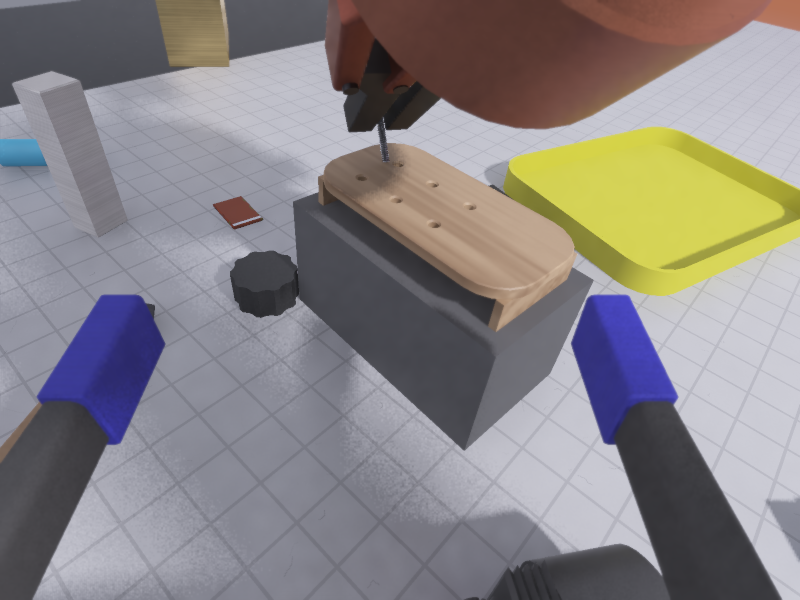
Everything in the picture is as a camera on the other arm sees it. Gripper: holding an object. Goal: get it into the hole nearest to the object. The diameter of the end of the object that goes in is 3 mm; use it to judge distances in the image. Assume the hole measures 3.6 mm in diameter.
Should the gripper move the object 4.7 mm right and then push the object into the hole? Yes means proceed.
No. Swing the object's rear end 13° right and 16° to the near side, pivoting on its bottom. Then make that move, and slide it straight in.

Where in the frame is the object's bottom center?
[386, 161]

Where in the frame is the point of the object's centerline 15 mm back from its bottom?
[380, 120]

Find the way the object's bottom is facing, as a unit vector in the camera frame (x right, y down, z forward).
[0.13, 0.88, 0.46]

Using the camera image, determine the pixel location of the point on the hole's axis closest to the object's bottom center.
[398, 162]

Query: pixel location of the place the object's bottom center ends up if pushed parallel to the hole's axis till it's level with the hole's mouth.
[386, 163]

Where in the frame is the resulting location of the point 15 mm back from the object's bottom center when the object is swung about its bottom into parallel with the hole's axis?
[388, 123]

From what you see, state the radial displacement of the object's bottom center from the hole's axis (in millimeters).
4.7 mm
